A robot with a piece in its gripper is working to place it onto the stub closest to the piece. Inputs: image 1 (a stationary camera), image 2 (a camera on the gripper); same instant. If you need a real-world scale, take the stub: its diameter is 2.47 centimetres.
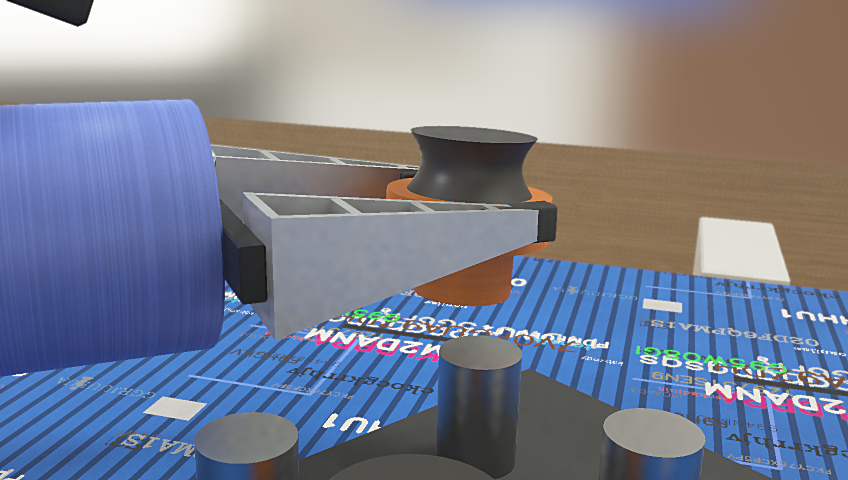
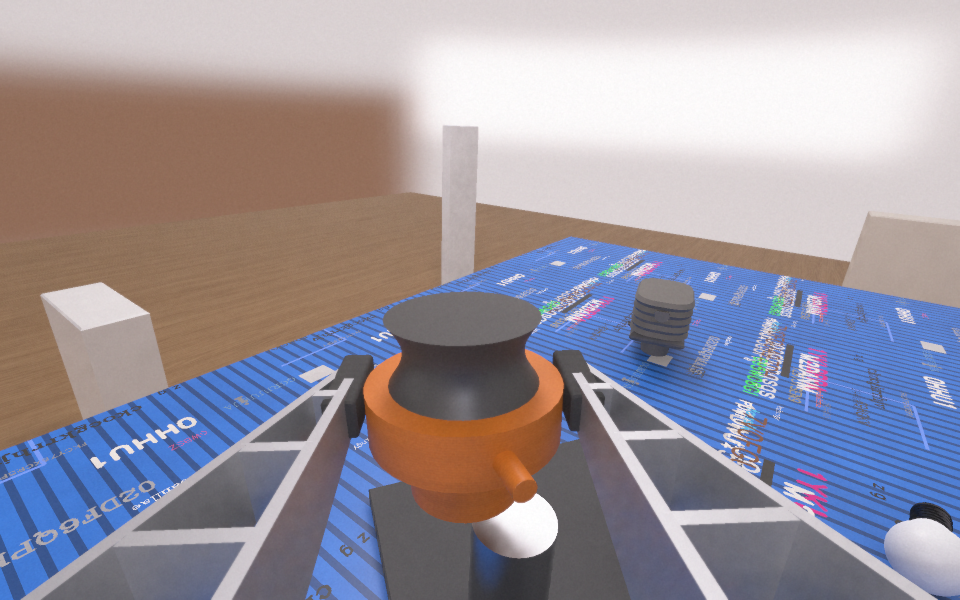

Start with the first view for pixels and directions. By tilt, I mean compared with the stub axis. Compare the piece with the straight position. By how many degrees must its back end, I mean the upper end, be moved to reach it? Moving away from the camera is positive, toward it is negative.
-4°
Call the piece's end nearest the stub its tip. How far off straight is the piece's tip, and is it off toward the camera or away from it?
4°, toward the camera
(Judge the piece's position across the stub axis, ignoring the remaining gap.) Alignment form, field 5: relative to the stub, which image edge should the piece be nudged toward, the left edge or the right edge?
Right edge
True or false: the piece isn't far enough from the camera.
False
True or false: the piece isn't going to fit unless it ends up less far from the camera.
True
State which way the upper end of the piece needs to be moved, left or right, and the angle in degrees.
Left, 2 degrees
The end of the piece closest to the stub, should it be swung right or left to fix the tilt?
It should be swung right.
